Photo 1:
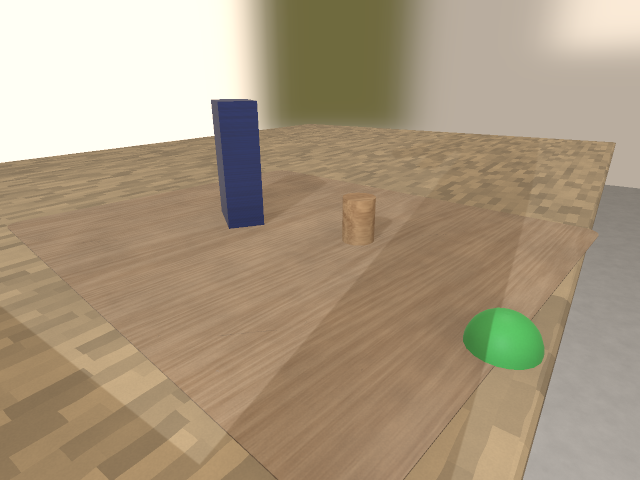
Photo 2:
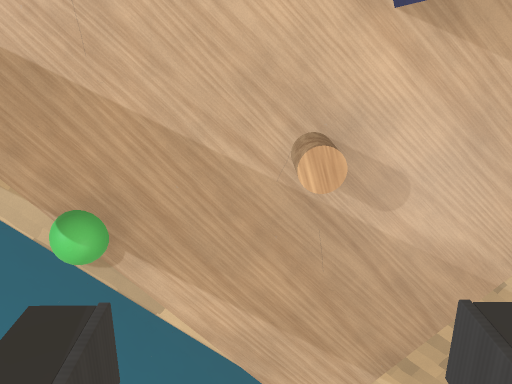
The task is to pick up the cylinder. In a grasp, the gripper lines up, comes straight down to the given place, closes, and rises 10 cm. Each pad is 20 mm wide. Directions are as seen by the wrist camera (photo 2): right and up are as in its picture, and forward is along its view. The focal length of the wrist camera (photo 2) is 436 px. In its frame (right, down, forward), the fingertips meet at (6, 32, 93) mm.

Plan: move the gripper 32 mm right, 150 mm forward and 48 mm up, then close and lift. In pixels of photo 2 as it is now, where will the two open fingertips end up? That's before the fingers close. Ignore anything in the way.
(260, 162) and (388, 161)

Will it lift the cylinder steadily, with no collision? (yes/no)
yes

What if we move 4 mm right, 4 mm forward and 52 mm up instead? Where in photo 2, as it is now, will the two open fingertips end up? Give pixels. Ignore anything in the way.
(140, 99) and (460, 99)

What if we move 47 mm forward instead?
(163, 291) and (385, 289)

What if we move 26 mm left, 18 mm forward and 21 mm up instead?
(36, 234) and (316, 232)

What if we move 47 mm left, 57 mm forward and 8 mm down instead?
(31, 310) and (239, 308)

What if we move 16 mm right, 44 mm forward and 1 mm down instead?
(212, 295) and (438, 293)
